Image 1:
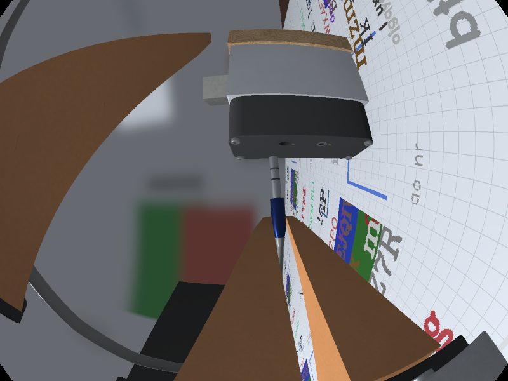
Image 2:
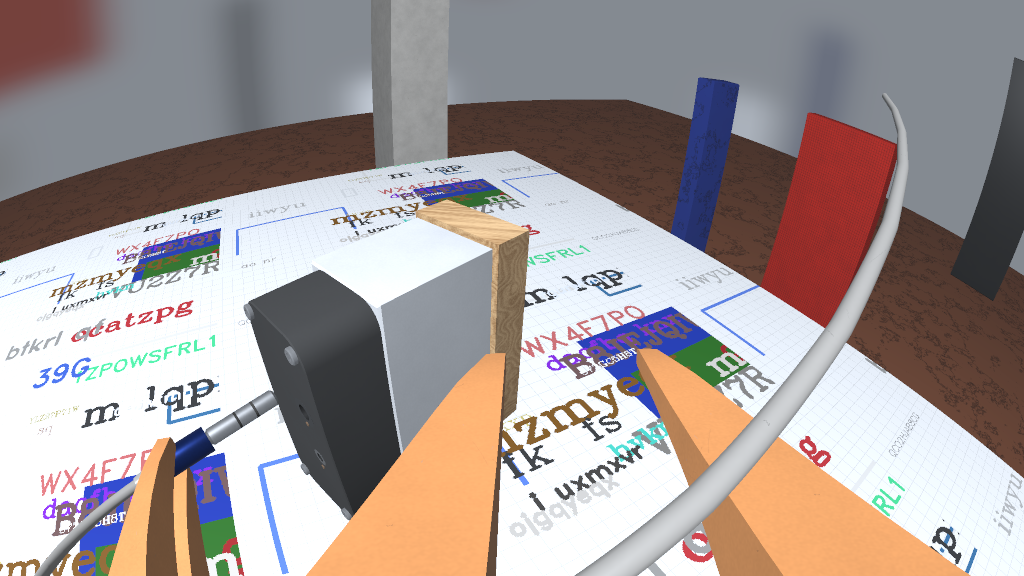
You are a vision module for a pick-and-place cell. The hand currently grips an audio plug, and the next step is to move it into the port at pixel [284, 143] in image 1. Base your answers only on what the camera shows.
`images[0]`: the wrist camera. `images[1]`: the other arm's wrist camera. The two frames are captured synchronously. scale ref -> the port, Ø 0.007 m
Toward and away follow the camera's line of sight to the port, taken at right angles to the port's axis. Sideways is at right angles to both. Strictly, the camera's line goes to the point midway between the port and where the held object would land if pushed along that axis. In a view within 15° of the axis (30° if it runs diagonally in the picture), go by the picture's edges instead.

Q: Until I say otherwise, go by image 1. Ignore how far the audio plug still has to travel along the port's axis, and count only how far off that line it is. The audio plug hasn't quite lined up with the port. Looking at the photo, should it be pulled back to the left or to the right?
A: It should be pulled back to the right.
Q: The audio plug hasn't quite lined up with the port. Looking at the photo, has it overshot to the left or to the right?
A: It has overshot to the left.
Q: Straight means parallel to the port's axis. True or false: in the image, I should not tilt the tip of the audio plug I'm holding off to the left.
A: True
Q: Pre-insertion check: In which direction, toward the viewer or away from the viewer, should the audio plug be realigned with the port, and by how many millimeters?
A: Toward the viewer, 6 mm
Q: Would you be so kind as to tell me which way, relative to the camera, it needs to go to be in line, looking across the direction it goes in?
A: Toward the camera
